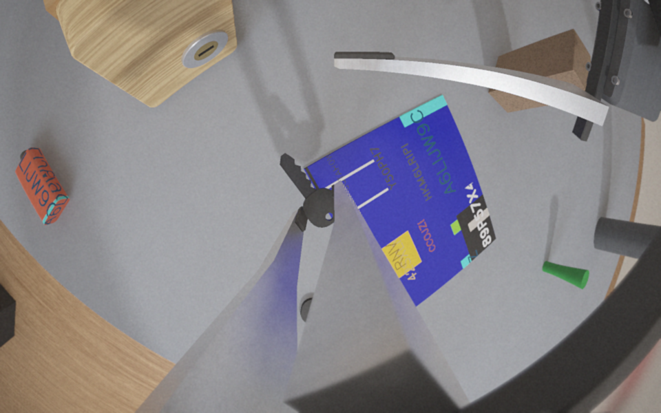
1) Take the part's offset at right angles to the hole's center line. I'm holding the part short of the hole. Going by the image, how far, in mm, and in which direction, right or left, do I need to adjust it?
1 mm, left

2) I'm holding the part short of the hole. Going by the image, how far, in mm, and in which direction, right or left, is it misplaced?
1 mm, right
